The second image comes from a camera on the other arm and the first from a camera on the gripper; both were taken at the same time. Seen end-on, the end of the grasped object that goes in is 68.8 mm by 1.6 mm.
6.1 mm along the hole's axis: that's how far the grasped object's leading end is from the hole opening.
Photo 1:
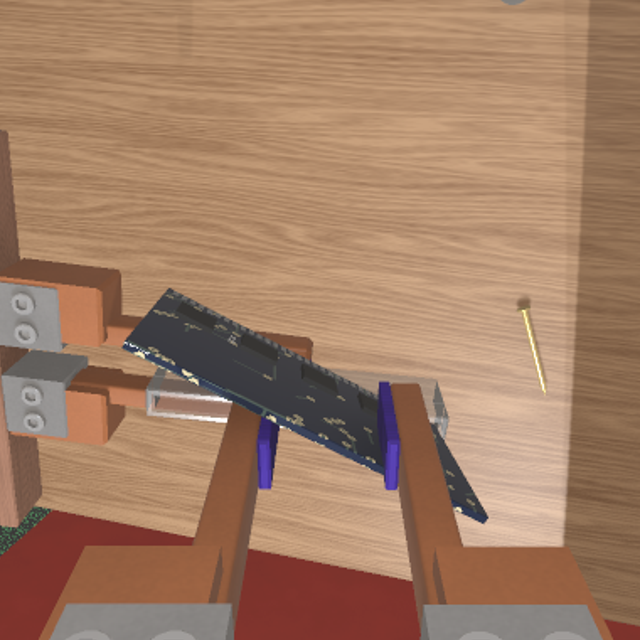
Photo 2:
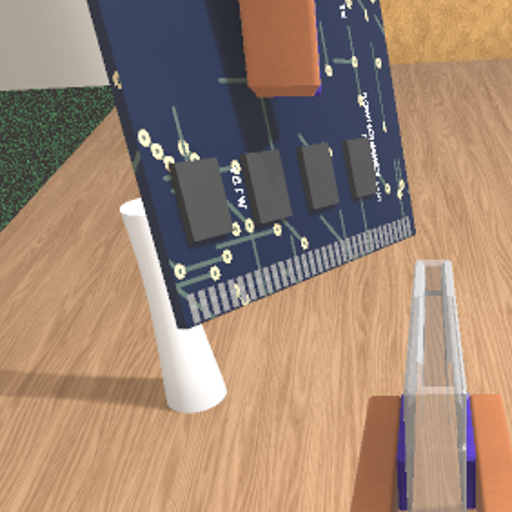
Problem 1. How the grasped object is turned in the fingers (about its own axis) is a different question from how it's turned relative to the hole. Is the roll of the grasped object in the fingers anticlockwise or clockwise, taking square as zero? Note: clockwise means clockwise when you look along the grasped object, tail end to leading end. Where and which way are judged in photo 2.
Clockwise
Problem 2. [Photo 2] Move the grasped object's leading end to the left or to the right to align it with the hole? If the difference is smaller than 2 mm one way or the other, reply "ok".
Right
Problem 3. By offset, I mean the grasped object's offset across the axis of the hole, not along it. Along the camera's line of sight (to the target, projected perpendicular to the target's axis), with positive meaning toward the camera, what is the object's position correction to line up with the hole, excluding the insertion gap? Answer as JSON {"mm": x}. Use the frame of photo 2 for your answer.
{"mm": 2}
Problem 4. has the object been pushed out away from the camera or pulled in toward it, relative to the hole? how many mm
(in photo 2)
pushed out away from the camera, 2 mm
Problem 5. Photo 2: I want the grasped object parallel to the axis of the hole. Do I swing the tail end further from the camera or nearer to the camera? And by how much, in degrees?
3.8° nearer
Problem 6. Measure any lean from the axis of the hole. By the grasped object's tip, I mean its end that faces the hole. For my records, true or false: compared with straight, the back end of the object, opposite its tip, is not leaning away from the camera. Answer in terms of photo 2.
False
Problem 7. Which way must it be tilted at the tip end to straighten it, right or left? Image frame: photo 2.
left
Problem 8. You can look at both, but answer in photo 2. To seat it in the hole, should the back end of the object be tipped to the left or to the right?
right
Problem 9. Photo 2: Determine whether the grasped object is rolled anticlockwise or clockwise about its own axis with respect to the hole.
Clockwise
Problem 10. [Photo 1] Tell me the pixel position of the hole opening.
(298, 417)
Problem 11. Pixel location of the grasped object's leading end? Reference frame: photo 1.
(306, 362)
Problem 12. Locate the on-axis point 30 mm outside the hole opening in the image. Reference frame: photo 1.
(292, 484)
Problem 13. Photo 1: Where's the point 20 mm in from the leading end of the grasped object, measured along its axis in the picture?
(310, 390)
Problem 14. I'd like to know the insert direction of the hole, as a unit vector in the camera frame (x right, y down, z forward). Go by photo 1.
[-0.01, -0.45, 0.89]
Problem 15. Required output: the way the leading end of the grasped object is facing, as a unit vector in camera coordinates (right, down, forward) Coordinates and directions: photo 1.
[-0.08, -0.34, 0.94]
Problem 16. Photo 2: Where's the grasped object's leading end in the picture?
(325, 271)
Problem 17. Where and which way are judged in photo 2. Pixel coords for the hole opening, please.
(433, 307)
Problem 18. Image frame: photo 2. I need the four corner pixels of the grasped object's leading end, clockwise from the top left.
(185, 327), (406, 236), (413, 236), (195, 327)
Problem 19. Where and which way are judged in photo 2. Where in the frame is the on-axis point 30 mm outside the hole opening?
(430, 111)
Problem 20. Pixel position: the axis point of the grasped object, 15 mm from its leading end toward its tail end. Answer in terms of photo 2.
(305, 175)
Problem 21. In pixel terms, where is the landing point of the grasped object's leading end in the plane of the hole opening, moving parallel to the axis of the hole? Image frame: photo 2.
(327, 308)
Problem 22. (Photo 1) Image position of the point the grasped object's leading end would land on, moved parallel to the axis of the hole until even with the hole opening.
(307, 352)
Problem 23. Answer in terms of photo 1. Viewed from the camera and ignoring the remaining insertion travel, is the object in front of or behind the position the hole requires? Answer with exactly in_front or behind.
in_front
